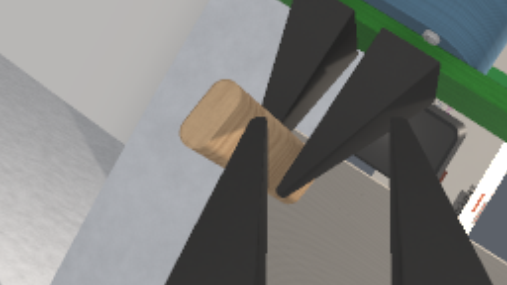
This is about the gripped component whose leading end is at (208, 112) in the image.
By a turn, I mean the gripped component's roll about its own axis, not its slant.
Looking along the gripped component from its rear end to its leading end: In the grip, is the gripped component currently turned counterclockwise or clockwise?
Counterclockwise
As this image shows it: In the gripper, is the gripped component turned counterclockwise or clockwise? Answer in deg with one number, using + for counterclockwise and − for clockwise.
-5
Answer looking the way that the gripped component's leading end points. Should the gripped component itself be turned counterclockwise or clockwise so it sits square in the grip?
Clockwise
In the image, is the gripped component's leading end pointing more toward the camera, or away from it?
Toward
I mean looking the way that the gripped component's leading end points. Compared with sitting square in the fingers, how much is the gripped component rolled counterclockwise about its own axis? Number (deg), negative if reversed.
5
